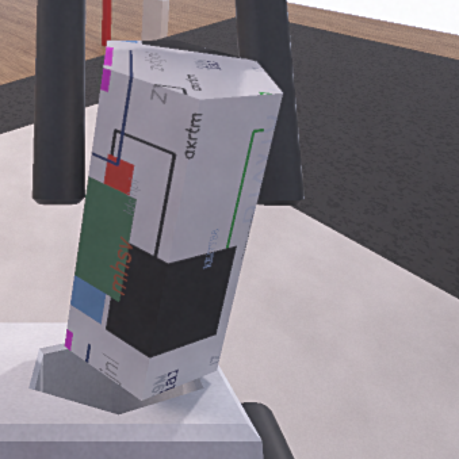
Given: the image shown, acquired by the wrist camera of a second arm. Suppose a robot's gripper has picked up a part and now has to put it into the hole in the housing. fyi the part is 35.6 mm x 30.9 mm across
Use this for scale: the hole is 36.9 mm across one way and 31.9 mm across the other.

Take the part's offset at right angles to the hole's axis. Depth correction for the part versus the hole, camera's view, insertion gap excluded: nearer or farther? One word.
nearer
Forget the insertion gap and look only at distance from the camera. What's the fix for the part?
Move it toward the camera.
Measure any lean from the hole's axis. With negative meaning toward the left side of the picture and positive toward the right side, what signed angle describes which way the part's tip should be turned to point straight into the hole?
+9°
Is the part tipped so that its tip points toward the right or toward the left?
Its tip points toward the left.
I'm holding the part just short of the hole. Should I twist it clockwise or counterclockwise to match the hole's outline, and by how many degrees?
Counterclockwise, 2 degrees.
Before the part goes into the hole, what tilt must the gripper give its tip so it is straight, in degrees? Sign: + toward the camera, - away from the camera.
+27°
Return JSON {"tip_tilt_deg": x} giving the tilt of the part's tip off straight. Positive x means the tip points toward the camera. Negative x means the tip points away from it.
{"tip_tilt_deg": -27}
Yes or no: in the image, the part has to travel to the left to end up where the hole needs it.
Yes
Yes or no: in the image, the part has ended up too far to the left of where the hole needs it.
No
